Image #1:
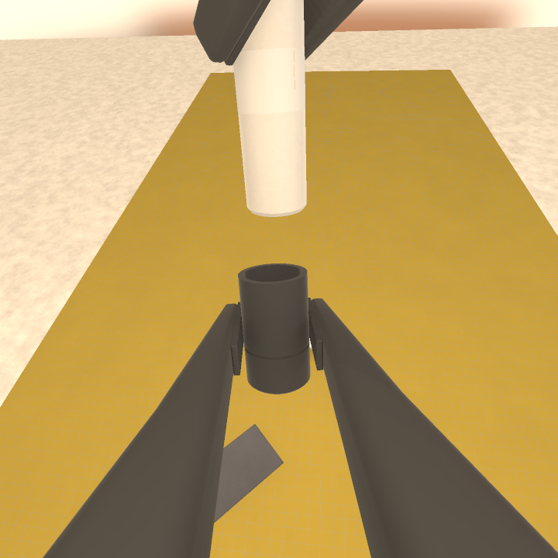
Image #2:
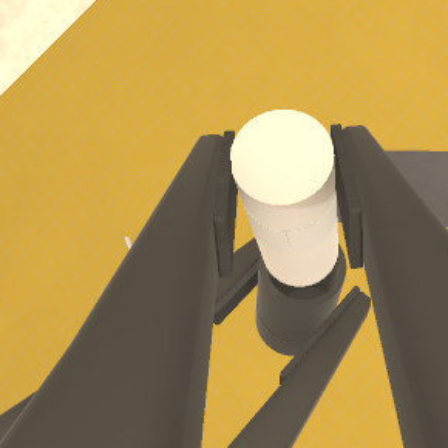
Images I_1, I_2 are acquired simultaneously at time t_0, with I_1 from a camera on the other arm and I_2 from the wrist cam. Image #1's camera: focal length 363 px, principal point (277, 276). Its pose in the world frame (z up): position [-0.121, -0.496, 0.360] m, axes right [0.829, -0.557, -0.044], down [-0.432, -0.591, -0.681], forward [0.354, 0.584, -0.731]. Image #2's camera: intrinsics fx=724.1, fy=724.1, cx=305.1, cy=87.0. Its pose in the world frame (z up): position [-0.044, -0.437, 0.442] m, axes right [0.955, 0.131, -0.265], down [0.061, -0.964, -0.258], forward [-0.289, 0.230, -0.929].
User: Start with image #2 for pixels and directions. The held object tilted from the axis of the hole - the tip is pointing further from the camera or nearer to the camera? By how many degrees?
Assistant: further, 9°

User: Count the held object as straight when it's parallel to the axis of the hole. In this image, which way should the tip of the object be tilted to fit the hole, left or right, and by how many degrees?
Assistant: Left, 6 degrees

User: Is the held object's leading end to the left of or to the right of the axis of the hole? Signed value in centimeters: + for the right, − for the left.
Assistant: -0.09

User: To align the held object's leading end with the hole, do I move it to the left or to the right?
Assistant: right

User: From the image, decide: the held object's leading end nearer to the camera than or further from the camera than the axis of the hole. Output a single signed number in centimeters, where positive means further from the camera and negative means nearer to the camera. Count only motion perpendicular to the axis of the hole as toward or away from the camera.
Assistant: -0.53

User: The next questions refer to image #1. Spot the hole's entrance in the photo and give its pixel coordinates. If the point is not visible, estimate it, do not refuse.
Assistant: (272, 272)

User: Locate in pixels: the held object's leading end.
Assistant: (276, 208)

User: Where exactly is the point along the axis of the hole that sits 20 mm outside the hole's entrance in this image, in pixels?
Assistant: (268, 197)

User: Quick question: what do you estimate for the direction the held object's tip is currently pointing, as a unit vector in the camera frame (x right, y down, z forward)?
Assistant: [0.05, 0.88, 0.47]

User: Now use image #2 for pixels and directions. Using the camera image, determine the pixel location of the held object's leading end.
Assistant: (300, 249)

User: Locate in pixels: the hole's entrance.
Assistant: (302, 264)

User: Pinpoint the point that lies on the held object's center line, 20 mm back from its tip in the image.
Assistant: (293, 213)

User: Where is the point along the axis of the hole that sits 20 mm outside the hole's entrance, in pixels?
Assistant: (310, 220)

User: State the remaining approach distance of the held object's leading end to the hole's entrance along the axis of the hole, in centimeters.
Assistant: 1.78 cm

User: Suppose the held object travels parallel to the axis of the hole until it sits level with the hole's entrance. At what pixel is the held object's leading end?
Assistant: (294, 286)

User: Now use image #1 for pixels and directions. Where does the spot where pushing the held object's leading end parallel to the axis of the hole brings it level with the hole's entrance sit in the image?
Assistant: (280, 277)

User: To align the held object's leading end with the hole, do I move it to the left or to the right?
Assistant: left
